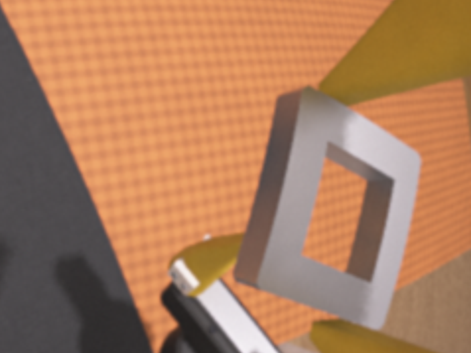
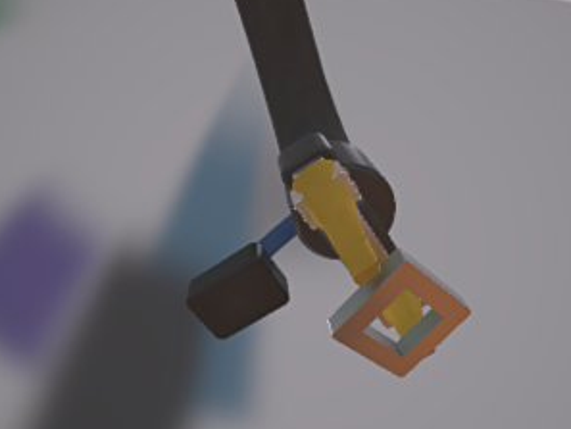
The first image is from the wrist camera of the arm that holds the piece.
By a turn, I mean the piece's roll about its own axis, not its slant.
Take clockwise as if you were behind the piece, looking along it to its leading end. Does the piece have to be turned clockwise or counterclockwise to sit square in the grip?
counterclockwise
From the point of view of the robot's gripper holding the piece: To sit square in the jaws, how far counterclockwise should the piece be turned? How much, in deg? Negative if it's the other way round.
+16.5
